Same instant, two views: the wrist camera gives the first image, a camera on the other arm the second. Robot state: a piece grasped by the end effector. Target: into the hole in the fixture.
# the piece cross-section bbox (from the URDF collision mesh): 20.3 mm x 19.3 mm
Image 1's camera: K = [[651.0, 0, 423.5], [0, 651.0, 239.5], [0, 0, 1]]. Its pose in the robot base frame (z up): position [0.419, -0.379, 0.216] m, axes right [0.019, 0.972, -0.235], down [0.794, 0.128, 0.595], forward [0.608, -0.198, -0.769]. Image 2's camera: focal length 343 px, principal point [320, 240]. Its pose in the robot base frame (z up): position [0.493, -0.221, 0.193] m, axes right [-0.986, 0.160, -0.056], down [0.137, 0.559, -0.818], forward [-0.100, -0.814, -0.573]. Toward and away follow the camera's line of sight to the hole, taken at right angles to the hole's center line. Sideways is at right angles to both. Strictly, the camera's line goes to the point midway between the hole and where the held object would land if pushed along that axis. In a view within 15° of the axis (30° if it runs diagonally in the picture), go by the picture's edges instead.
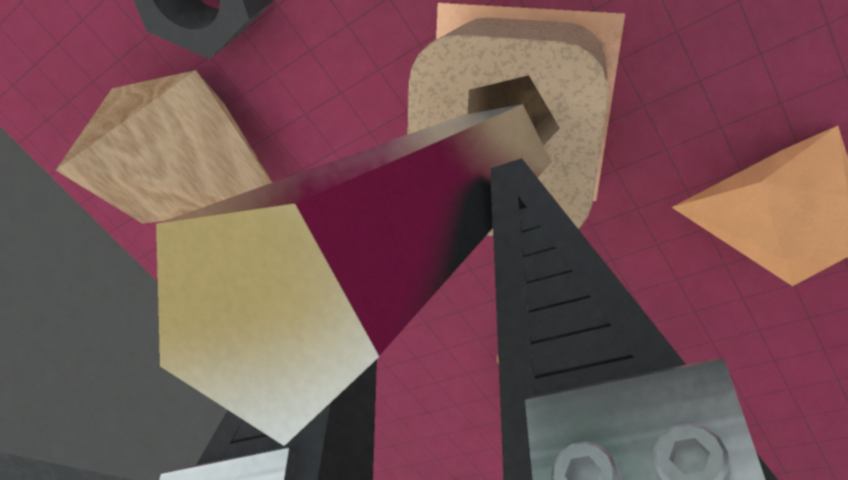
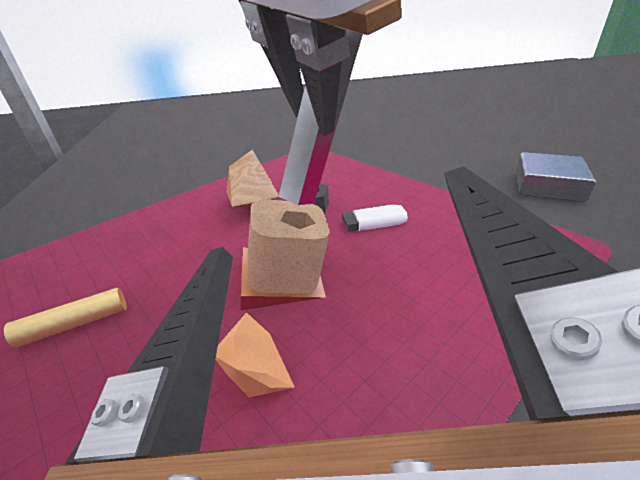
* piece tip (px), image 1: [498, 153]
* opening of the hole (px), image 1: [507, 123]
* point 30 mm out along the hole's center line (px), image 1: [487, 164]
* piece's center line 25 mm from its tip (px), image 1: [465, 176]
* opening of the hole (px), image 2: [297, 219]
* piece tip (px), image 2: [296, 198]
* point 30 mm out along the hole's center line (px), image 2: [305, 171]
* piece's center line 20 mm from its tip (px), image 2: [305, 164]
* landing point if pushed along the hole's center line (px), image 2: [292, 218]
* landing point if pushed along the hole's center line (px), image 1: [506, 136]
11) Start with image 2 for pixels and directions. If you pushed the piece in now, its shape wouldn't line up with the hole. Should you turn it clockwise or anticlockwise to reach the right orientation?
Turn it anticlockwise.
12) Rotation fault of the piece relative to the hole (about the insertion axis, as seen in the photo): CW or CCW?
CW
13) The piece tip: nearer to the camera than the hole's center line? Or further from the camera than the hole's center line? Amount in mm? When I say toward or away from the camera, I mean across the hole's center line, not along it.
0 mm
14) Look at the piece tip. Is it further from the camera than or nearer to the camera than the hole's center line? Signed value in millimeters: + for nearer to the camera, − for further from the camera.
0
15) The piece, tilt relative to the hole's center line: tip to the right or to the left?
left
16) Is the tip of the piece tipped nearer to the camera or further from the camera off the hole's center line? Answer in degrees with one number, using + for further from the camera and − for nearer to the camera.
-7
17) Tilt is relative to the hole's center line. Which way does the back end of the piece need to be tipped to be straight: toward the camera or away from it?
The back end needs to be tipped toward the camera.
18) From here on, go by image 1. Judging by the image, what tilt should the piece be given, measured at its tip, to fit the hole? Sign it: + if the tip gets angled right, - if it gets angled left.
-8°
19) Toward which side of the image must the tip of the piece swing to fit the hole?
Left
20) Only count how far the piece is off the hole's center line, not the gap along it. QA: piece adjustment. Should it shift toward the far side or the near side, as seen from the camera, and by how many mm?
Near side, 3 mm
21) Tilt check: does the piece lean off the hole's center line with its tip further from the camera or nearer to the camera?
further
